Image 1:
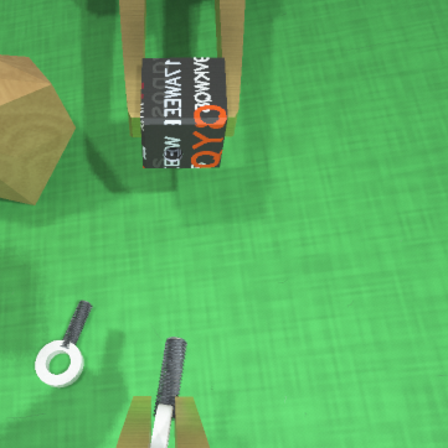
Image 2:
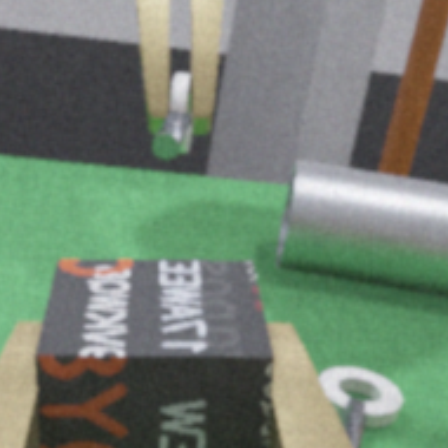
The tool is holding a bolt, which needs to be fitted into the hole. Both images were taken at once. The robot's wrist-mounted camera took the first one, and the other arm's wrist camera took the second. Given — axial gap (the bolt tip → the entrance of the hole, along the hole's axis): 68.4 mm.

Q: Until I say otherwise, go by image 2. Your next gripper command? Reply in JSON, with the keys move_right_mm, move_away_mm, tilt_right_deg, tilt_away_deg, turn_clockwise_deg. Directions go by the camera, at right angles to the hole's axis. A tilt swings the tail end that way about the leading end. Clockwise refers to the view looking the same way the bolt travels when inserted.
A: {"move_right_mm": 0.4, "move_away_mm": 7.2, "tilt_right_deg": -9, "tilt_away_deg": -1, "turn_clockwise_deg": 0}
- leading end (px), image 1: (176, 341)
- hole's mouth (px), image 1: (173, 154)
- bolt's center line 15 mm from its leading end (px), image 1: (168, 395)
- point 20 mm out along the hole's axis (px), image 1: (173, 205)
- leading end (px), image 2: (166, 145)
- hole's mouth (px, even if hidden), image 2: (175, 339)
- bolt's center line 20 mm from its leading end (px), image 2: (178, 120)
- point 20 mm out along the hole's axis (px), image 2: (172, 277)
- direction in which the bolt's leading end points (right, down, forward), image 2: [-0.17, 0.41, -0.90]
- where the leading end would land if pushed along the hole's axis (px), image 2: (170, 294)
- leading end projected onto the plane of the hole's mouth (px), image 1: (175, 137)
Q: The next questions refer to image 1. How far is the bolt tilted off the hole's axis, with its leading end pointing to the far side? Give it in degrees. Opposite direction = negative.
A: 0
